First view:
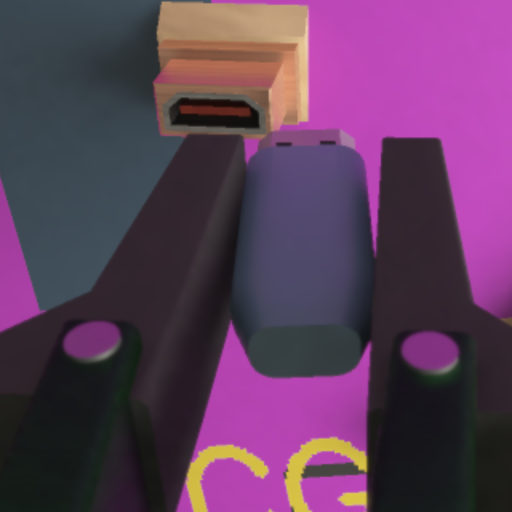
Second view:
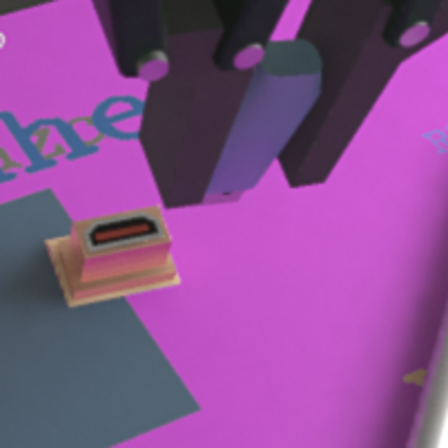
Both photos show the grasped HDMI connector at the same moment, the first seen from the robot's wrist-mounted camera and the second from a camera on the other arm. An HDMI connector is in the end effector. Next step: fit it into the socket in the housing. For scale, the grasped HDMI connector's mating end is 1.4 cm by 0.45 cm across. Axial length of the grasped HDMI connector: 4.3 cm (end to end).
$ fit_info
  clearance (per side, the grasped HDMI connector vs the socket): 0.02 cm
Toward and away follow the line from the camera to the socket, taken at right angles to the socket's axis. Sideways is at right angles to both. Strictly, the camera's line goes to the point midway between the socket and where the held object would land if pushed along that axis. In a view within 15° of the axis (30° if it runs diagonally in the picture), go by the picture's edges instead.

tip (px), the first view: (306, 142)
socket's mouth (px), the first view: (213, 113)
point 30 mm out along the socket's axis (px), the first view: (153, 217)
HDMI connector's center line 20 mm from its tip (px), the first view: (305, 223)
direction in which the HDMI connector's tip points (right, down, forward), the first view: [-0.03, -0.55, 0.84]
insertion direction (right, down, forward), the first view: [0.12, -0.50, 0.86]
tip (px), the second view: (202, 196)
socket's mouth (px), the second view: (122, 230)
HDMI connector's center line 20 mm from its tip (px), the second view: (239, 137)
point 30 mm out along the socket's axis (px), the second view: (142, 140)
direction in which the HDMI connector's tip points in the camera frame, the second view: [-0.23, 0.44, 0.87]
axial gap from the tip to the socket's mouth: 7.6 mm
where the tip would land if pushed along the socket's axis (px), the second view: (195, 217)
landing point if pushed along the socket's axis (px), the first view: (314, 119)
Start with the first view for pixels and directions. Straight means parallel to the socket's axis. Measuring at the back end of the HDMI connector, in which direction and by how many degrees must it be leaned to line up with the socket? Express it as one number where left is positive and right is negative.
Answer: +9°
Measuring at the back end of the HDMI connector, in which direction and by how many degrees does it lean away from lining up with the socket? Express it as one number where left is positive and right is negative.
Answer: -9°
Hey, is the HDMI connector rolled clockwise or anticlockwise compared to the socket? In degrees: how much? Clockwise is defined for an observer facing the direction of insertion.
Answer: 0°
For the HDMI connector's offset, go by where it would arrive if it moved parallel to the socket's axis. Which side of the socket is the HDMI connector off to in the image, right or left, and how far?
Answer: Right, 14.5 mm
